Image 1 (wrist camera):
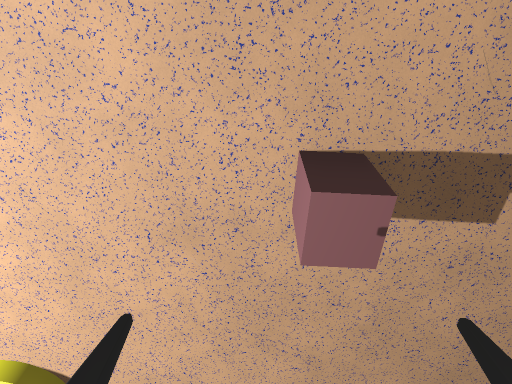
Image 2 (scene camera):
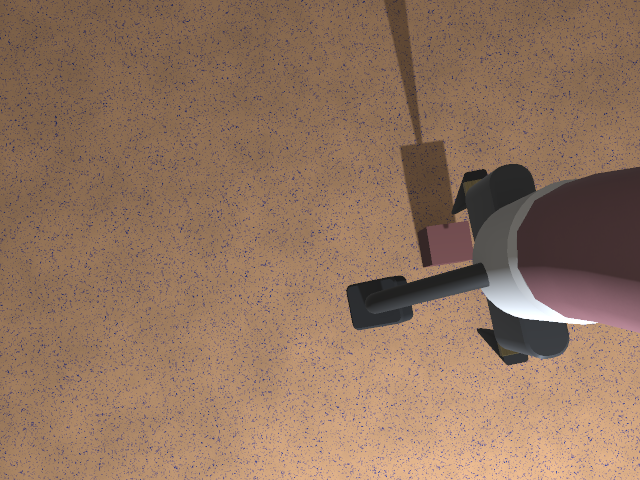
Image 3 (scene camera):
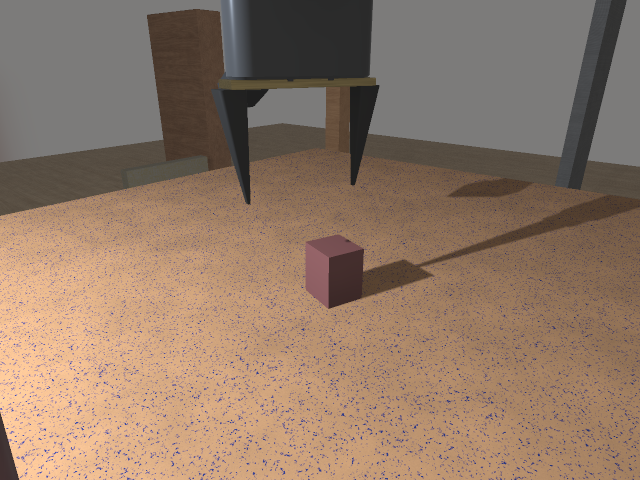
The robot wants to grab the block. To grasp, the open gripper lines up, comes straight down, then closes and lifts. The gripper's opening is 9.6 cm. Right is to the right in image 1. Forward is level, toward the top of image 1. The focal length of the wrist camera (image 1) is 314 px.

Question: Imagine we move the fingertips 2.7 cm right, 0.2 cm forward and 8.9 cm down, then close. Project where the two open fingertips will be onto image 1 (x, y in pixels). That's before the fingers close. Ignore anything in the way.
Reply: [240, 182] and [418, 183]

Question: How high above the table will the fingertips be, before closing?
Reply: 1.0 cm

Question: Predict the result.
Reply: It's held firmly, and lifts cleanly.

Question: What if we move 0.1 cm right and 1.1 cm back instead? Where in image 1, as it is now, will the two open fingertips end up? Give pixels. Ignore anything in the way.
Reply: [143, 341] and [452, 346]

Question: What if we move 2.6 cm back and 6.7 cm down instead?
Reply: [187, 246] and [372, 248]

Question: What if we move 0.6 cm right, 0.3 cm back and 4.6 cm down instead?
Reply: [185, 236] and [410, 238]

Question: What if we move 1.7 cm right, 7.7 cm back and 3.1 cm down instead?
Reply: [218, 374] and [412, 377]
